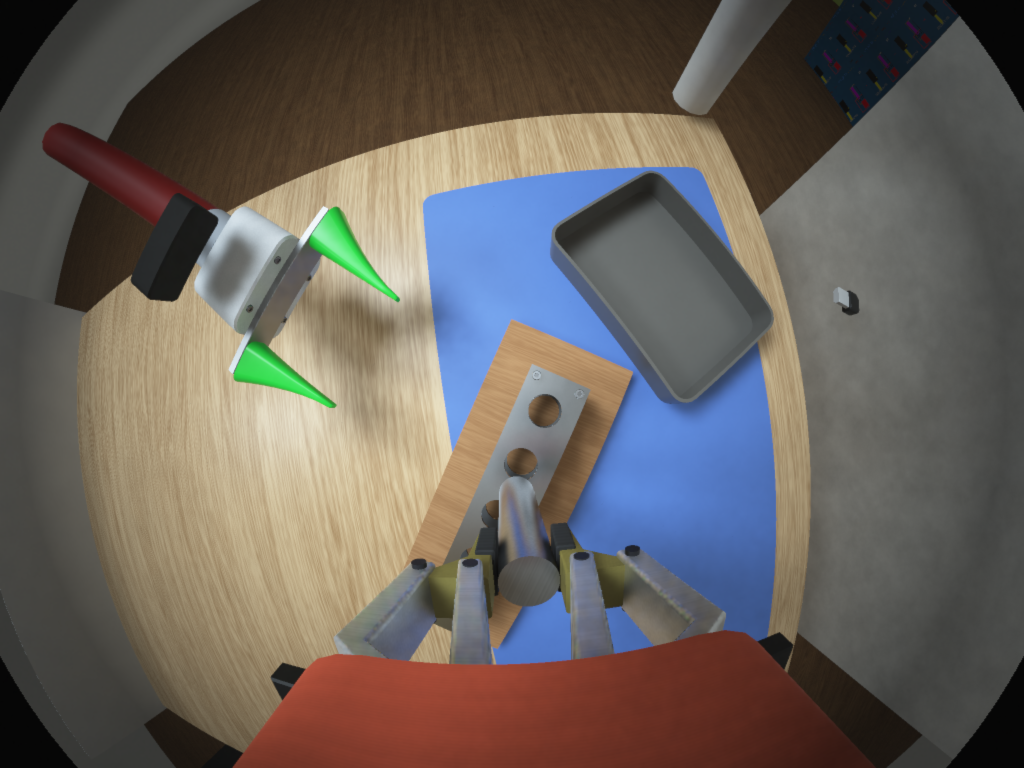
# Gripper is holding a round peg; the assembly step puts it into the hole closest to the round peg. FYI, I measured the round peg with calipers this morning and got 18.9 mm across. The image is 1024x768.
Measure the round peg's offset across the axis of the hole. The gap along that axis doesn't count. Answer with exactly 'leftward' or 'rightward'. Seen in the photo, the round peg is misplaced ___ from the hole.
leftward
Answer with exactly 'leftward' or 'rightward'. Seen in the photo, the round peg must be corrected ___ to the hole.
rightward
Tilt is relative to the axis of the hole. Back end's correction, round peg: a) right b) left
b
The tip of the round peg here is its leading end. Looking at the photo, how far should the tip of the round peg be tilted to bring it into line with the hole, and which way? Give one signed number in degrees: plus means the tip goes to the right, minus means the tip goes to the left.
5.1°
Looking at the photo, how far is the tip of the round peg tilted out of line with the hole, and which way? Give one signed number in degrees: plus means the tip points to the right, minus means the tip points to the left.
-5.1°
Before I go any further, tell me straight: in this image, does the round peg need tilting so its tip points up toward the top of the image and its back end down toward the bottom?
No
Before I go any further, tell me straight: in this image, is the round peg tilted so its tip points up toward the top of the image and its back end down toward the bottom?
Yes
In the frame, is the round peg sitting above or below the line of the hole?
Below
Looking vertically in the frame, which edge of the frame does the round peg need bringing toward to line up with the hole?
The top edge
